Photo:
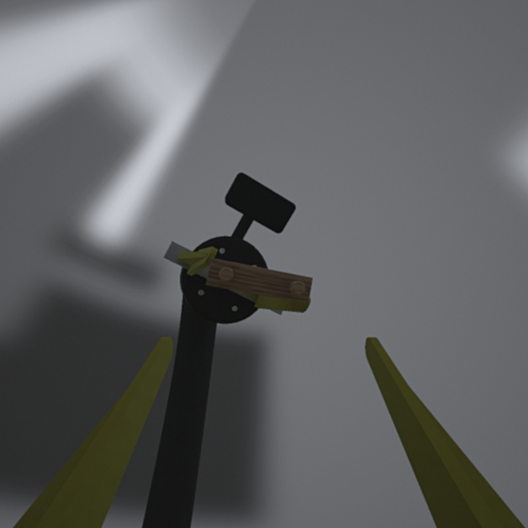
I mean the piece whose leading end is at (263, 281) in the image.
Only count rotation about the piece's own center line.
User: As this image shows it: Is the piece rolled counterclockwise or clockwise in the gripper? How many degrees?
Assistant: 16 deg counterclockwise
